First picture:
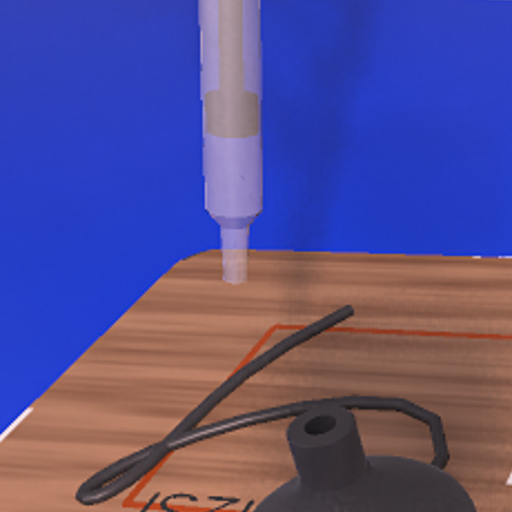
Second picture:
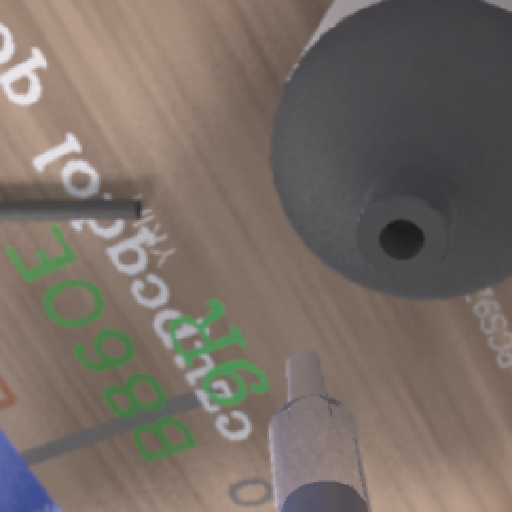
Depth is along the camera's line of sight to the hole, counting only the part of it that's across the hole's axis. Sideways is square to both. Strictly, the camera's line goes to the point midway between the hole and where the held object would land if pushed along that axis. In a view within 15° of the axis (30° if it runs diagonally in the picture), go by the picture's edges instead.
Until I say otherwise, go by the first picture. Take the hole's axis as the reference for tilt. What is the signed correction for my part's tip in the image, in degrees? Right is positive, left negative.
14°
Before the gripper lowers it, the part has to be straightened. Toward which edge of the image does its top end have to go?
Left
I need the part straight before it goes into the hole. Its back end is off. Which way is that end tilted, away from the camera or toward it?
Away from the camera.
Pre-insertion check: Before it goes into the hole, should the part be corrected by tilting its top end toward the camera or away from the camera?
Its top end should be tilted 5° toward the camera.
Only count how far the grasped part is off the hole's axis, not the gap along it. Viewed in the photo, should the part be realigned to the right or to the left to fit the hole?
Right
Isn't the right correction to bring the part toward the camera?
No
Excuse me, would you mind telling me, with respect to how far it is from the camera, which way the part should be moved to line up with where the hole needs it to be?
Farther from the camera
